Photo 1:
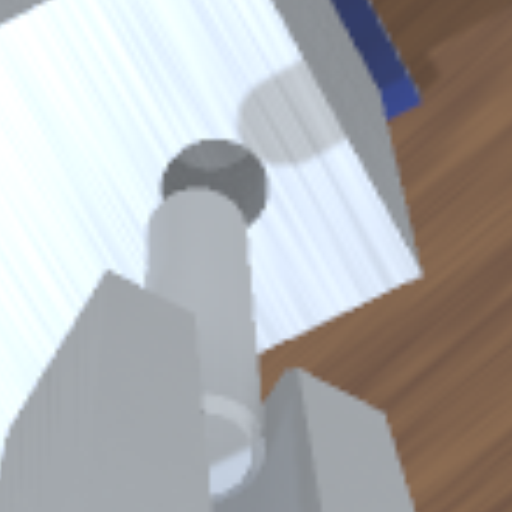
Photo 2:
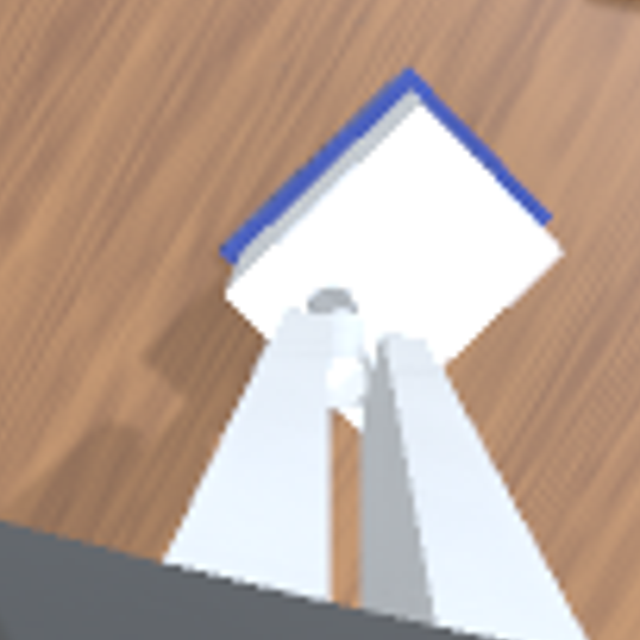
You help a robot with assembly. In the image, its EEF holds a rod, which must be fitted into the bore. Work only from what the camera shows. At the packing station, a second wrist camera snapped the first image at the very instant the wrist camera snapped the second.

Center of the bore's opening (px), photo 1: (214, 189)
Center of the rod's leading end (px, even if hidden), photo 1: (196, 231)
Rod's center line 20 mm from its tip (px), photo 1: (201, 363)
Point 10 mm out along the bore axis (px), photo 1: (217, 246)
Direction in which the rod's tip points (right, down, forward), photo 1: [0.08, -0.41, 0.91]
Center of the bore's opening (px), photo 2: (331, 310)
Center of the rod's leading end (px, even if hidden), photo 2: (343, 330)
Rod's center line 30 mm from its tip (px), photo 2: (343, 382)
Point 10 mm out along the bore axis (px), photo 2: (331, 324)
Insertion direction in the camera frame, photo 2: [0.00, -0.14, 0.99]
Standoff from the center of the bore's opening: 10.5 mm
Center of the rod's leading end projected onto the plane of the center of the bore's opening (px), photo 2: (343, 315)
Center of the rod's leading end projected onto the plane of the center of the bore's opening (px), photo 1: (193, 171)

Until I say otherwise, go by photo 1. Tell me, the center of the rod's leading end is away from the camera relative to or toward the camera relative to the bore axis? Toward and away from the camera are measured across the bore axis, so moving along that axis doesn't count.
Toward

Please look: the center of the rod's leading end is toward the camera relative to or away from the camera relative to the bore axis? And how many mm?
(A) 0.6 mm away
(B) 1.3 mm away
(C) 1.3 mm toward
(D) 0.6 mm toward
C

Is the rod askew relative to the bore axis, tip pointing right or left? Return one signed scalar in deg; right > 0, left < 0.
0

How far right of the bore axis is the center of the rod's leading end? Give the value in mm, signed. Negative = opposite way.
-1.3

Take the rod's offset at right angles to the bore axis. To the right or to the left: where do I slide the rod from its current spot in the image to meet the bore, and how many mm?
To the right, 1.3 mm

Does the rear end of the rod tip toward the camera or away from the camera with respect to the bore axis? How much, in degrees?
0 degrees

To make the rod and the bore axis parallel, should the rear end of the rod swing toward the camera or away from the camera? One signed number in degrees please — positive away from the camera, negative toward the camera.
0
